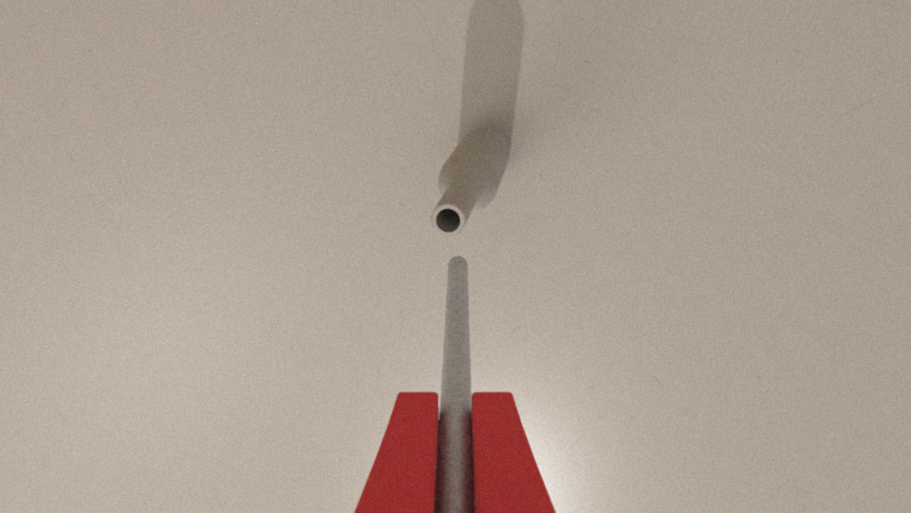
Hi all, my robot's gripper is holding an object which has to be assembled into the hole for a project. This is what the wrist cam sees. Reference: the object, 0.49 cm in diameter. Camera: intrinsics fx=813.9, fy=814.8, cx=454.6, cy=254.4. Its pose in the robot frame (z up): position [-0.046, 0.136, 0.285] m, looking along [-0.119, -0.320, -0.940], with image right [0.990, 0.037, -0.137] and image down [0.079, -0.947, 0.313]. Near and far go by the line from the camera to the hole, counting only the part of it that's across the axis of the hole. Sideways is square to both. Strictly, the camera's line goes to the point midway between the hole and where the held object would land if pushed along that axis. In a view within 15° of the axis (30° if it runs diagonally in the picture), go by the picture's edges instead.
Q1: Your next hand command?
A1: Swing the object's back end 5 deg to the left and 6 deg away from the viewer, pivoting on its tip. Move the object 7 mm to the left. Then guide it straight in.

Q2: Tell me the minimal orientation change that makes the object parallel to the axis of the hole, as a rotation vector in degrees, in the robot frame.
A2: [4, -7, 0]

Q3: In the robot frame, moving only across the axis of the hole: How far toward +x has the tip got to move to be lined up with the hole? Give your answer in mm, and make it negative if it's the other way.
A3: -7

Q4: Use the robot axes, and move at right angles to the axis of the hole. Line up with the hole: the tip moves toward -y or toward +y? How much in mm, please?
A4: 3 mm +y

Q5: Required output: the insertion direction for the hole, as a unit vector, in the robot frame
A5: [0.00, 0.00, -1.00]

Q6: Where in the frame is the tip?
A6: (457, 265)

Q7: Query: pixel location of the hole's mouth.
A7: (448, 220)

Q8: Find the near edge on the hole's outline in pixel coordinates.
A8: (453, 209)

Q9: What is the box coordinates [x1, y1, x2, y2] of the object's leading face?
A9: [448, 256, 467, 274]

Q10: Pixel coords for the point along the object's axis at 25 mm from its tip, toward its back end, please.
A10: (457, 296)

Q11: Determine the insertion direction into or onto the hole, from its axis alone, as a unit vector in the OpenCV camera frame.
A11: [0.14, -0.31, 0.94]

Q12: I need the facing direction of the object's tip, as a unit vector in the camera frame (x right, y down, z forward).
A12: [0.01, -0.26, 0.97]

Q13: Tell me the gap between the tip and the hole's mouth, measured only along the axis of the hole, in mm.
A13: 29

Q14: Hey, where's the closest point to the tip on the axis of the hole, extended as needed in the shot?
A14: (430, 252)

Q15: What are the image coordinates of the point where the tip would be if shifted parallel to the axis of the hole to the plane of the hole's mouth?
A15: (471, 231)

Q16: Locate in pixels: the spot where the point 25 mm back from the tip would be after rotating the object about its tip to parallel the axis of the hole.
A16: (442, 302)
